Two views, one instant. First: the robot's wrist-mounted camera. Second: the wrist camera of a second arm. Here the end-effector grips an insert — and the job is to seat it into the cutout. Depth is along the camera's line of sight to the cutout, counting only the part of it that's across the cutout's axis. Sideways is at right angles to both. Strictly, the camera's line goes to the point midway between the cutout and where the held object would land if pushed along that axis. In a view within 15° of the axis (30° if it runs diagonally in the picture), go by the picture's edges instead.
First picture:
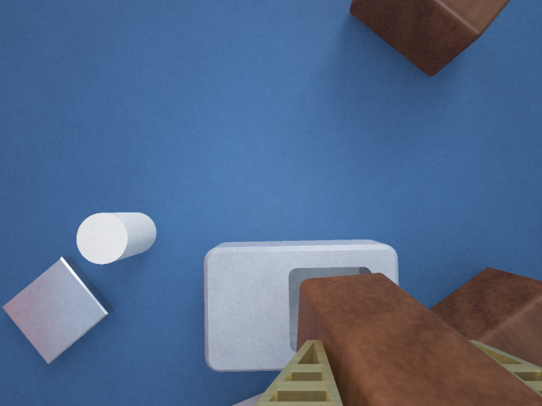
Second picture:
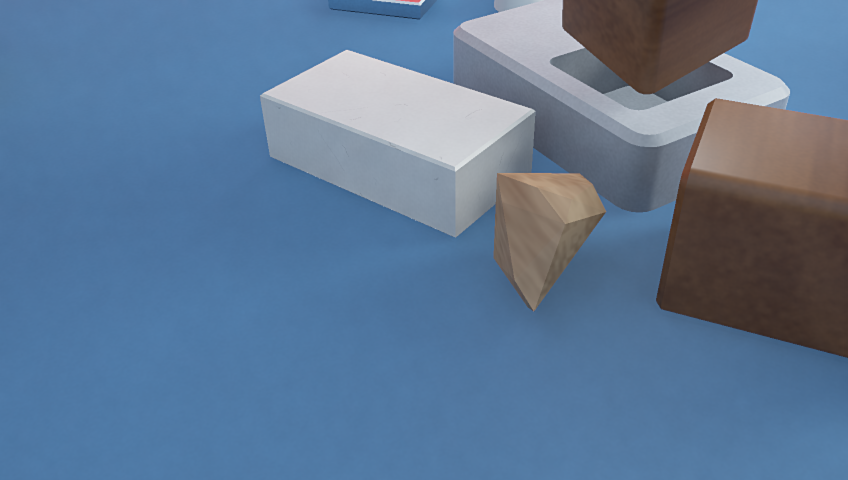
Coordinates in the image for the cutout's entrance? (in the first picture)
(331, 309)
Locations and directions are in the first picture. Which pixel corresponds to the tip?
(339, 314)
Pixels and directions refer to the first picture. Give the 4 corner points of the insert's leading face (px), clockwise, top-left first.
(302, 280), (380, 273), (372, 344), (298, 355)
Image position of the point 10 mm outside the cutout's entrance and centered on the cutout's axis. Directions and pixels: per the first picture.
(337, 320)
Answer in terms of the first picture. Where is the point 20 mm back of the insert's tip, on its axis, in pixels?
(372, 360)
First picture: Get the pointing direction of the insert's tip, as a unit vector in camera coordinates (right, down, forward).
[-0.21, -0.21, 0.96]
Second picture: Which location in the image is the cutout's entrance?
(639, 67)
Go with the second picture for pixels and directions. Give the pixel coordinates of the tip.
(652, 33)
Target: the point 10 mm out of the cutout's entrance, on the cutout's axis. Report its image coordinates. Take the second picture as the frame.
(645, 27)
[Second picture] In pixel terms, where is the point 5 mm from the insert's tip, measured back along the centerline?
(654, 16)
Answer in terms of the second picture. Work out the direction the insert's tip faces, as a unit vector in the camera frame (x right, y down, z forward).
[0.13, 0.57, 0.81]
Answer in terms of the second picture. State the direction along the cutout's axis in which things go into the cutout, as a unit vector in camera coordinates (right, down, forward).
[0.03, 0.79, 0.61]
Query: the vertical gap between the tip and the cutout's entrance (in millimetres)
8
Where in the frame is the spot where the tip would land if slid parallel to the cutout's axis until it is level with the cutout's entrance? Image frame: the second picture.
(647, 68)
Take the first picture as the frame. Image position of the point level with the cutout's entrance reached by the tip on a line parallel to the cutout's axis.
(333, 305)
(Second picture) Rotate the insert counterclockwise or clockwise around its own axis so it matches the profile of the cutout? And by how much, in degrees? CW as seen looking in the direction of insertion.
1.1° counterclockwise
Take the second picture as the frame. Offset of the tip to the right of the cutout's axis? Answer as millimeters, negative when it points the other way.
2
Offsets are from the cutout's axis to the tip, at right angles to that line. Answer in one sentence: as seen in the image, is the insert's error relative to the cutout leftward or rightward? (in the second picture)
Its error is rightward.
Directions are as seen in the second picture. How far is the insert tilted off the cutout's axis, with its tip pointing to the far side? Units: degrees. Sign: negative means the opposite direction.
18.4
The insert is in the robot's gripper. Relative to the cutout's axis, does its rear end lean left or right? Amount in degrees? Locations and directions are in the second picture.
0.8° left
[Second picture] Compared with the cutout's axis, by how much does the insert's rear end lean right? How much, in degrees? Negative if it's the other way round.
-0.8
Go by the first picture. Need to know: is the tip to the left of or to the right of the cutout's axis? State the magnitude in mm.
2 mm right
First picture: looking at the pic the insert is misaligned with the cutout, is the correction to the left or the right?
to the left
